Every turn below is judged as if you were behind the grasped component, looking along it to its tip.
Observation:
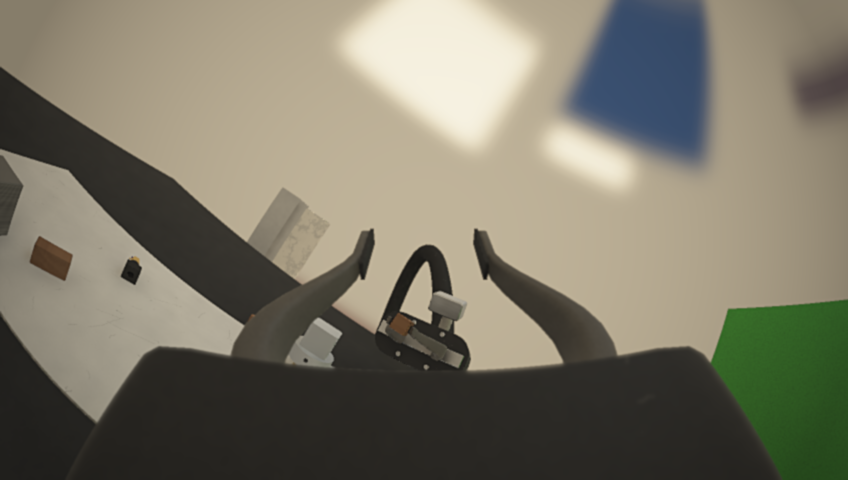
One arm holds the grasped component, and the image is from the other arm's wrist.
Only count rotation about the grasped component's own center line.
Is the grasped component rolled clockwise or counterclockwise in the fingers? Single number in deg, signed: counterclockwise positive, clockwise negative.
9

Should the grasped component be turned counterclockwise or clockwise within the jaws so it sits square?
Clockwise
